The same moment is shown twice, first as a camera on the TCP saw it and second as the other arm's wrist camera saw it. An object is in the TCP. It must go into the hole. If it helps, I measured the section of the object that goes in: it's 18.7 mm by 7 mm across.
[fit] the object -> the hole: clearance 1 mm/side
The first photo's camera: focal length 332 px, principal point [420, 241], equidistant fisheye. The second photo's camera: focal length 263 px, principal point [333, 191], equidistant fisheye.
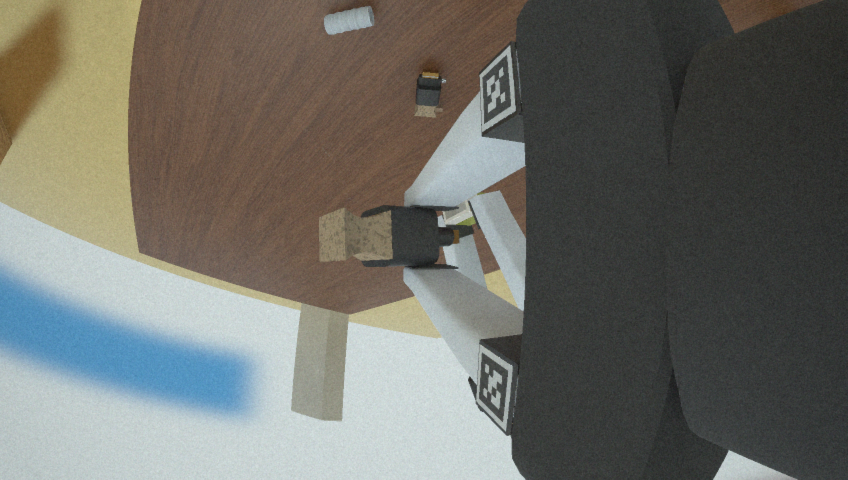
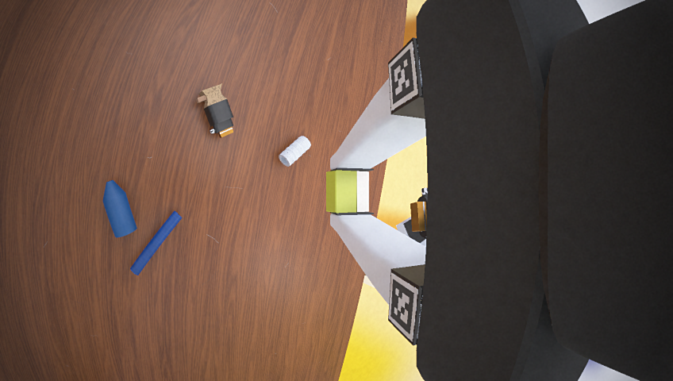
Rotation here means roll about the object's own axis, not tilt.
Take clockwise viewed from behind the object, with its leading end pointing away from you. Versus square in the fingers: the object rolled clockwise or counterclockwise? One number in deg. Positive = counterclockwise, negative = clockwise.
5
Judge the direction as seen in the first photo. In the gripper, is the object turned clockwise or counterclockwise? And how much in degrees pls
5° counterclockwise
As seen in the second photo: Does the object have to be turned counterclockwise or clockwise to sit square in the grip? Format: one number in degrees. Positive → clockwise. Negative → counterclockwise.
-5
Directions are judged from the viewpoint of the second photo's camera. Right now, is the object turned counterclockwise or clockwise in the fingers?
clockwise
